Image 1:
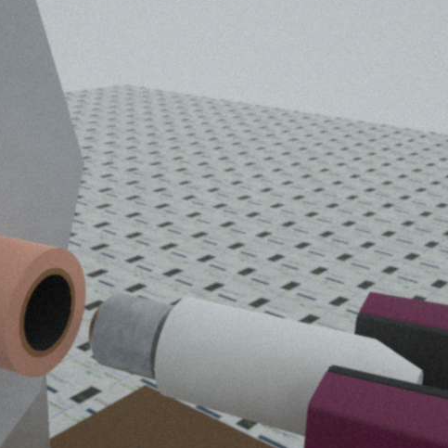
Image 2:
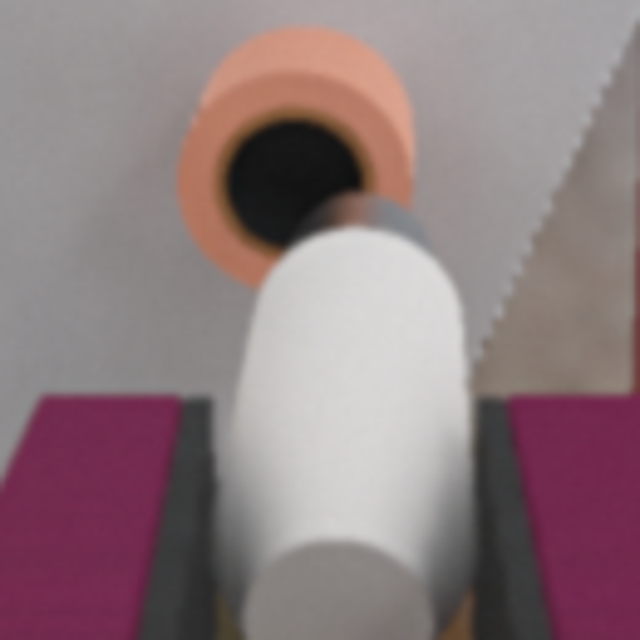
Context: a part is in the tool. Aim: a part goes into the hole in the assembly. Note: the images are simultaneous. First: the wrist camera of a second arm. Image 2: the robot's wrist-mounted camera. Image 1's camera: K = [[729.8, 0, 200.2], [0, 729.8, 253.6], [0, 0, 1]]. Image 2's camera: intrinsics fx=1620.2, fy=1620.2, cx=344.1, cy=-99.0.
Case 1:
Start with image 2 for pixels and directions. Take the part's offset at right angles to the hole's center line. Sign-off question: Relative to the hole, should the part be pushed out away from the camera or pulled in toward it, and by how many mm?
In toward the camera, 3 mm

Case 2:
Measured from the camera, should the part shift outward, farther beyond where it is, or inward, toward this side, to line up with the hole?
Inward
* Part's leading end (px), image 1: (102, 326)
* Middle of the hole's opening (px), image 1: (48, 312)
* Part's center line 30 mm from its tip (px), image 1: (275, 371)
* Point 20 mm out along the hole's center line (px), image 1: (160, 341)
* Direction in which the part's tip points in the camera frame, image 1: [-0.90, -0.18, 0.40]
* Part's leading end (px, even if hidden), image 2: (363, 253)
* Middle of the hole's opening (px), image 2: (294, 185)
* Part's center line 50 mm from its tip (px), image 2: (338, 623)
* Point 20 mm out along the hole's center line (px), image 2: (277, 279)
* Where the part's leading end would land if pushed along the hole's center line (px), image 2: (364, 225)
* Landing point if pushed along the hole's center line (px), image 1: (72, 318)

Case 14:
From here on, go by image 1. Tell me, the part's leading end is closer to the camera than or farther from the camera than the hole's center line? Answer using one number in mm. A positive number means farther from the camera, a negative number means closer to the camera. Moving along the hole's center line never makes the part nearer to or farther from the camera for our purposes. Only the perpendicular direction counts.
7

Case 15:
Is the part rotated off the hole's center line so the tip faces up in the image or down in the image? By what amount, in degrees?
0 degrees
